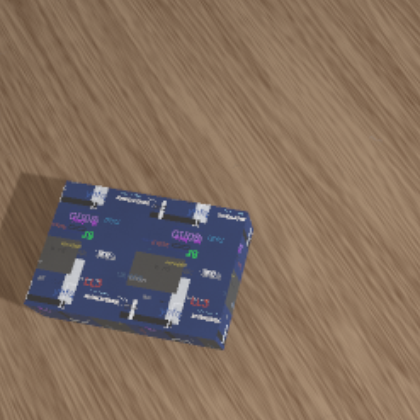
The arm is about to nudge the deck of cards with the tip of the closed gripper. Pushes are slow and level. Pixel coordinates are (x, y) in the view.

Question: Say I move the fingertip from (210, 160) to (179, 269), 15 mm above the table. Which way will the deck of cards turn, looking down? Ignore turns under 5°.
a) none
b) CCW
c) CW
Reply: c
